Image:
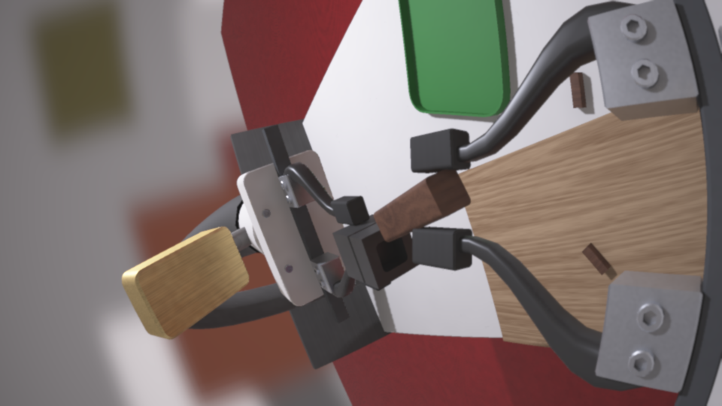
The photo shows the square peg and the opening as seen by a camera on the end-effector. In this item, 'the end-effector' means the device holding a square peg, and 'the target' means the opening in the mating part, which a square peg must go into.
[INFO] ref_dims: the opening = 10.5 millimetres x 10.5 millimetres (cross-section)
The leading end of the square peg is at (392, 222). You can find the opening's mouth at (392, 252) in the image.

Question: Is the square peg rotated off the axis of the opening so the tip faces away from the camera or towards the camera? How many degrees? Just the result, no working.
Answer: 10° away
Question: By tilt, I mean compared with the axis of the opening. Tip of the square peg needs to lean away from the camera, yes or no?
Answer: No
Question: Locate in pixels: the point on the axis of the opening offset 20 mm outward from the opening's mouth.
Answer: (431, 262)
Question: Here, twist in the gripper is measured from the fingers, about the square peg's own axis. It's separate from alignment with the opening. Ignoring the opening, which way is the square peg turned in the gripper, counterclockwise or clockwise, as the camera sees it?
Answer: It's turned counterclockwise in the gripper.
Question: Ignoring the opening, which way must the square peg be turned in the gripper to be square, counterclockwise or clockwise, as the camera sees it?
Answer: It must be turned clockwise in the gripper.
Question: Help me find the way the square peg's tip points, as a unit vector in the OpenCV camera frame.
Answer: [-0.35, 0.28, 0.89]
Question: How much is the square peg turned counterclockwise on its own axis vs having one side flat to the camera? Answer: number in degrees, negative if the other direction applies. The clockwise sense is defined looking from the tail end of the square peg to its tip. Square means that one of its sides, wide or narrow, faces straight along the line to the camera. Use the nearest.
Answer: -3
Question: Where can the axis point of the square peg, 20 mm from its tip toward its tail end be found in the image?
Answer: (424, 204)
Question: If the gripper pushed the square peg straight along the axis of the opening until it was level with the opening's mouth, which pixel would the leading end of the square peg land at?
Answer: (385, 221)
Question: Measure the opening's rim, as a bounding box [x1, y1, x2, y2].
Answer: [374, 232, 408, 273]
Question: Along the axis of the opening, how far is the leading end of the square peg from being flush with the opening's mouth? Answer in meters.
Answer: 0.0042 m
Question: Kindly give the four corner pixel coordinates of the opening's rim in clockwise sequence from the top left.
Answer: (374, 245), (400, 232), (408, 259), (384, 273)
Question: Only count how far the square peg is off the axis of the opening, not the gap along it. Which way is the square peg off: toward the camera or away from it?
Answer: Toward the camera, 5.0 mm.
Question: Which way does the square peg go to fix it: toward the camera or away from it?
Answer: Away from the camera, 5.0 mm.
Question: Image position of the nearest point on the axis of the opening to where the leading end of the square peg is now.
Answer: (399, 254)
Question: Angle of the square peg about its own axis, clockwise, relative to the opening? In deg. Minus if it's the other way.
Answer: 2
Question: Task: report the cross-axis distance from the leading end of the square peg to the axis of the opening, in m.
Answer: 0.0110
